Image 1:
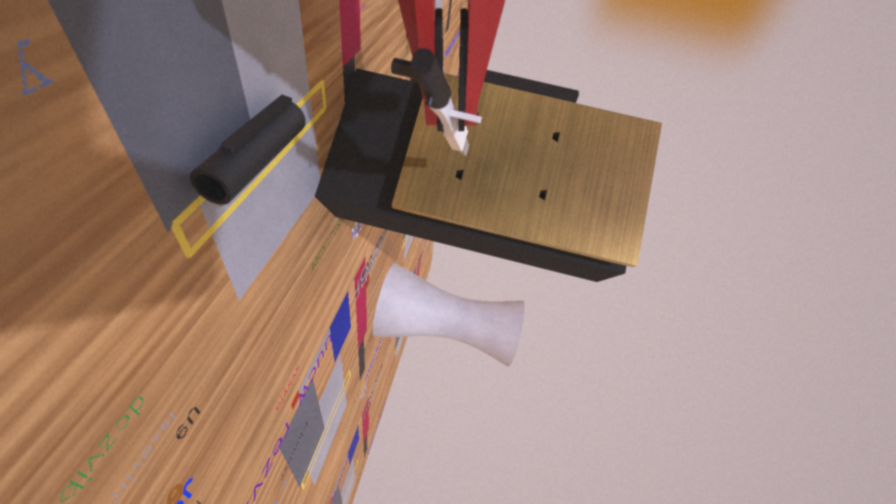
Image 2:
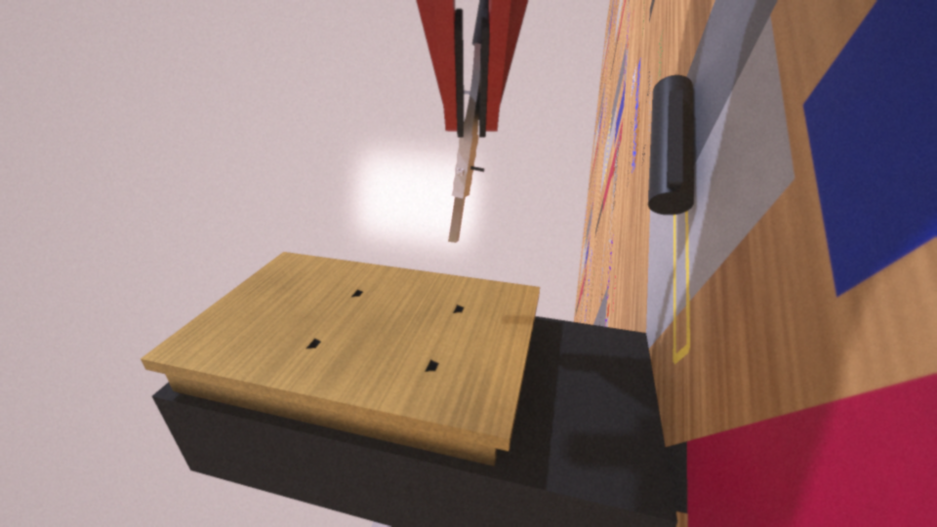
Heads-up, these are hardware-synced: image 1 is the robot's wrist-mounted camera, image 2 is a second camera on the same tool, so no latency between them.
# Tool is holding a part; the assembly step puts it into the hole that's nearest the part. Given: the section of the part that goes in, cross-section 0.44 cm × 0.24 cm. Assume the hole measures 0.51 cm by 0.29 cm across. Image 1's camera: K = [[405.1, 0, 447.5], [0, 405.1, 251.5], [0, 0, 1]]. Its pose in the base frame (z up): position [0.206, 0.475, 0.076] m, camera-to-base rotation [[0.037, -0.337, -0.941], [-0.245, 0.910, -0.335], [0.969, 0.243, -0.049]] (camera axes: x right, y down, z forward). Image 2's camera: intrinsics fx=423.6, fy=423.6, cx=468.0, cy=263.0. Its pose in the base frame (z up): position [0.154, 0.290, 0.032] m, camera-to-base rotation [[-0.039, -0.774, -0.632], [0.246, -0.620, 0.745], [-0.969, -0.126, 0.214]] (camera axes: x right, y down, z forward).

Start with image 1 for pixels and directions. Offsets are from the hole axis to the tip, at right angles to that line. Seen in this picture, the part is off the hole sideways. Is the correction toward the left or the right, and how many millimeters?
Toward the left, 1.4 mm
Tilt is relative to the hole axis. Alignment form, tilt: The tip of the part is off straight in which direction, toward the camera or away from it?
The tip is off straight by 11° away from the camera.
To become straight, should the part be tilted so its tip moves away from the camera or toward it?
It should be tilted so its tip moves toward the camera.
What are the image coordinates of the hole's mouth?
(459,174)
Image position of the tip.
(464,150)
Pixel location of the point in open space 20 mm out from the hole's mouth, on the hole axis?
(460,155)
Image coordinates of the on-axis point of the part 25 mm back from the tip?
(455,130)
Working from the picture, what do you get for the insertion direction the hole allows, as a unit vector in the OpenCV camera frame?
[0.00, 0.18, 0.98]
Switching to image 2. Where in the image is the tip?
(453,241)
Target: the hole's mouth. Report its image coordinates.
(459,309)
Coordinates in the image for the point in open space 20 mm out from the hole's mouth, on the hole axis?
(458,256)
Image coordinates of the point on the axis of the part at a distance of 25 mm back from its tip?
(466,157)
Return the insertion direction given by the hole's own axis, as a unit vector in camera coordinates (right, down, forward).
[0.00, 0.87, 0.50]
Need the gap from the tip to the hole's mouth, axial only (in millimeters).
25.2
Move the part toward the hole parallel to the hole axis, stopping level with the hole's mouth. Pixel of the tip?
(455,308)
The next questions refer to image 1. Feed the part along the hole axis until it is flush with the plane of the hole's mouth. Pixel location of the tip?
(462,175)
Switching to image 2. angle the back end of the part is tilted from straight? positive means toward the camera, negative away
-10°
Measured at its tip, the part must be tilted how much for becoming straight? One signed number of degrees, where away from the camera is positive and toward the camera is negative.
+10°
